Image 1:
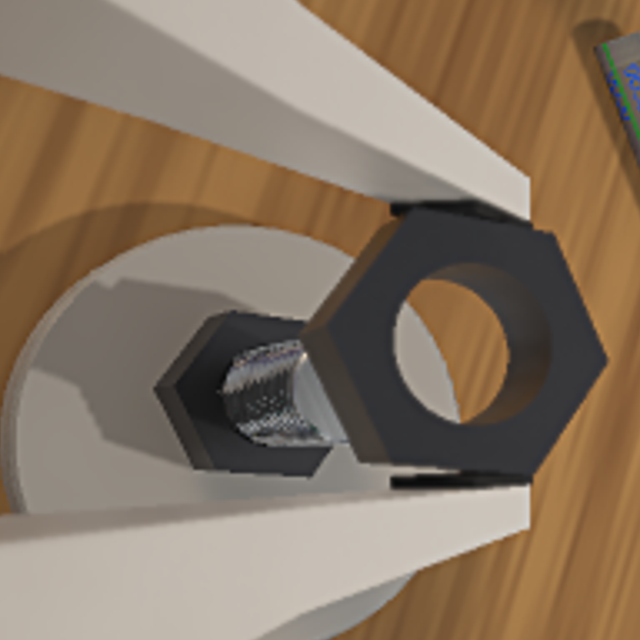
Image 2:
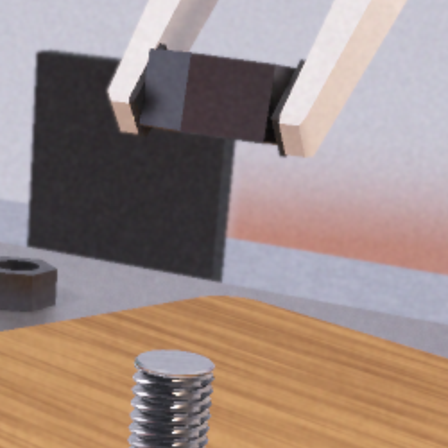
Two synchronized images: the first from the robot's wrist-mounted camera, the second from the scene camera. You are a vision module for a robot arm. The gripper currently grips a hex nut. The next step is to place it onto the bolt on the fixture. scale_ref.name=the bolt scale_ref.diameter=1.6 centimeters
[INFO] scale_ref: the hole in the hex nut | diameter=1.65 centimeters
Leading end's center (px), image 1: [436, 353]
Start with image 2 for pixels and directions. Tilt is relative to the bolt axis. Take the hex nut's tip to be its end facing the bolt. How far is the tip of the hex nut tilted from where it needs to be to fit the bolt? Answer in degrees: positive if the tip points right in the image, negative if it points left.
-3°
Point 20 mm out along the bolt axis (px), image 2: [184, 257]
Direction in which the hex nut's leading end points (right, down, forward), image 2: [-0.13, 0.95, 0.28]
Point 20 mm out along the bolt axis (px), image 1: [406, 383]
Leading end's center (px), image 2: [218, 136]
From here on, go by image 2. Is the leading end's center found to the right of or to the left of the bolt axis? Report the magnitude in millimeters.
Right, 4.4 mm
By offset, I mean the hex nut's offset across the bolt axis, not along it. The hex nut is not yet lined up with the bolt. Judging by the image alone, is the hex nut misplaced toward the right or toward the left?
Toward the right
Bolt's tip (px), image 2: [175, 360]
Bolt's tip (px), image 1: [349, 388]
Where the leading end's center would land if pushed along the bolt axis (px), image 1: [307, 370]
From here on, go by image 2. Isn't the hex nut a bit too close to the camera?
No
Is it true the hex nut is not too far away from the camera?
No
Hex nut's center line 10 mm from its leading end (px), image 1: [464, 346]
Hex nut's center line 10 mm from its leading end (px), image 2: [227, 80]
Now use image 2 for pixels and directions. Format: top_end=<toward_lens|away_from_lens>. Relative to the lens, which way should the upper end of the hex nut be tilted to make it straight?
top_end=toward_lens
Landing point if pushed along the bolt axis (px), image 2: [198, 356]
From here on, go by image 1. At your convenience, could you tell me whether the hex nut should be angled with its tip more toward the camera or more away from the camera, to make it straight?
Toward
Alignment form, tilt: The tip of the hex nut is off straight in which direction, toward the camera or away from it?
The tip is off straight by 7° away from the camera.
